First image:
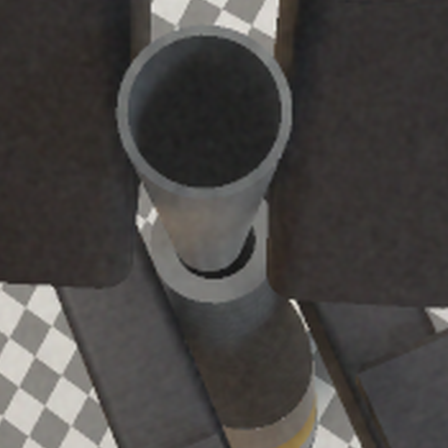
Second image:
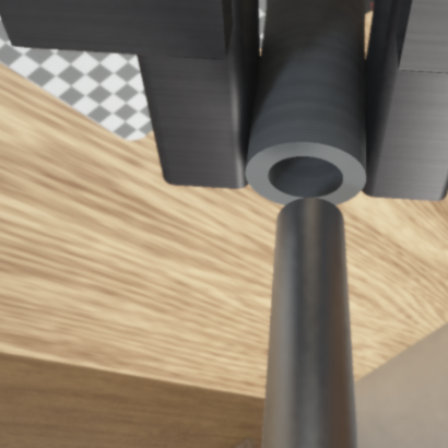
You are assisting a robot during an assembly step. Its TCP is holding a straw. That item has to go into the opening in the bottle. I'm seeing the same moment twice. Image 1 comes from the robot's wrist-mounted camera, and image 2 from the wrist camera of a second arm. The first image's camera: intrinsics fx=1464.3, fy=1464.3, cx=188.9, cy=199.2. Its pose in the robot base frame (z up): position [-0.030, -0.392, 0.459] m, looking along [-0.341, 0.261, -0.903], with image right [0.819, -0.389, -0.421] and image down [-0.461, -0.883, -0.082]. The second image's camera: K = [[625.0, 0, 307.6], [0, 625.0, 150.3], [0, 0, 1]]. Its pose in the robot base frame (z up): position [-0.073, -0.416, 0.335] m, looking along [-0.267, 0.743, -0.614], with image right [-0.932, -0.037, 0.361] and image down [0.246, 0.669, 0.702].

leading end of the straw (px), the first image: (208, 235)
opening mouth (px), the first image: (214, 240)
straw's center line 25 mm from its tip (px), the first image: (208, 222)
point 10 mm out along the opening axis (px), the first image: (208, 214)
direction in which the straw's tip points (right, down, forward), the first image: [0.01, 0.08, 1.00]
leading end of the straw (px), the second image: (310, 222)
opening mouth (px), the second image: (305, 177)
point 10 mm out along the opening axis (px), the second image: (301, 240)
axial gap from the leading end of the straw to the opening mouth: 0.8 cm
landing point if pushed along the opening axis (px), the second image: (313, 170)
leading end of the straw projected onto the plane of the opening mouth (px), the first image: (214, 257)
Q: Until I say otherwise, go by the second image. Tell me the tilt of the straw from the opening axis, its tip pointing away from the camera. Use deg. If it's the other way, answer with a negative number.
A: 16.8
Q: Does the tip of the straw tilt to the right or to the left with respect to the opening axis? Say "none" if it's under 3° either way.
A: none
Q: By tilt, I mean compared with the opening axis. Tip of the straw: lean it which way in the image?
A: Right
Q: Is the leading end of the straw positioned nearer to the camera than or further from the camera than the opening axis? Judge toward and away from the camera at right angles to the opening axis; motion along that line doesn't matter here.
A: nearer
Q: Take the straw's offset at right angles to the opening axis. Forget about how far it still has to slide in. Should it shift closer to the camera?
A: No
